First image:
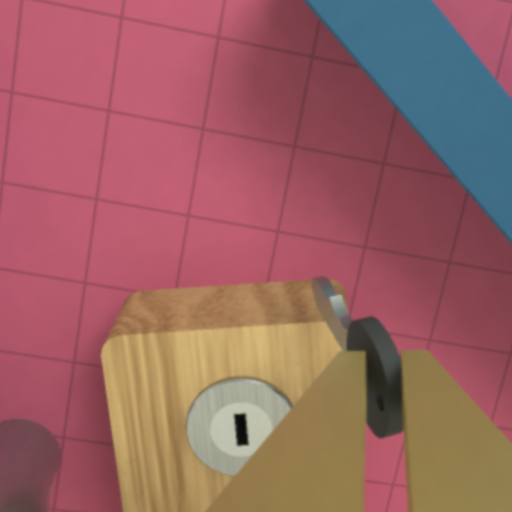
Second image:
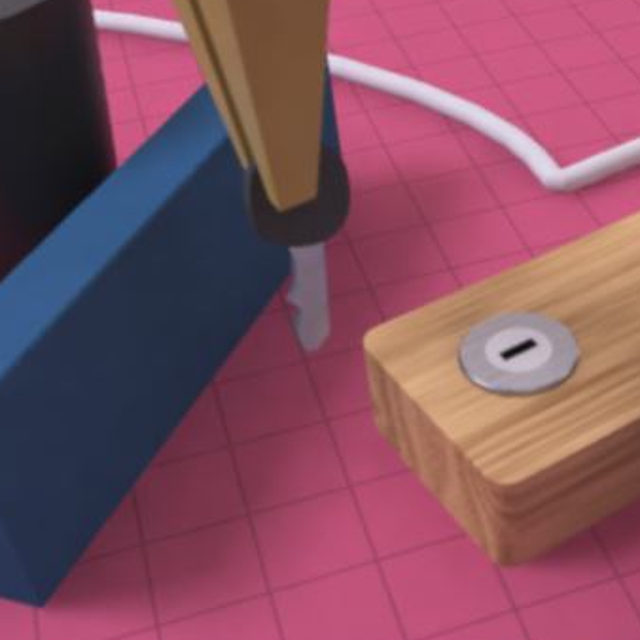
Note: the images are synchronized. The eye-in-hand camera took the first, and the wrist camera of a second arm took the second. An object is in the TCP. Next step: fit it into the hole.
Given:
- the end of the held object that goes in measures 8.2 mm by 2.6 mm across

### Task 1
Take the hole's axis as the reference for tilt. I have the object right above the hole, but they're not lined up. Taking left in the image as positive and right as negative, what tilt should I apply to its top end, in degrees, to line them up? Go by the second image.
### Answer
3°
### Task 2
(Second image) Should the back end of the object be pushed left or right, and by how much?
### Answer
Left, 3°
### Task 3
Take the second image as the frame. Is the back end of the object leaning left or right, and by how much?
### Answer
Right, 3°
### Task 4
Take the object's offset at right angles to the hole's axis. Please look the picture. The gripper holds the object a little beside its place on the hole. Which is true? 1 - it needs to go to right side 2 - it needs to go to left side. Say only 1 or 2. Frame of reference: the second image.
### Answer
1
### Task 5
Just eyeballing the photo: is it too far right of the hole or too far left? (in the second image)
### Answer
It's too far left.
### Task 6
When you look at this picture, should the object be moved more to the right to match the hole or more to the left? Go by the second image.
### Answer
right
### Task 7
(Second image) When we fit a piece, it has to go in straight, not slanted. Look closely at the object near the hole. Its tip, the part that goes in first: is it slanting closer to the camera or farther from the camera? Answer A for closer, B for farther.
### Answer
A
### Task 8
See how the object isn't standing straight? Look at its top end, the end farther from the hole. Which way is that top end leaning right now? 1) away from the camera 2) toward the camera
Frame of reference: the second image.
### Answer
1
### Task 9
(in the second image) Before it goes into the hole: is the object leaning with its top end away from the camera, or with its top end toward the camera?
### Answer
away
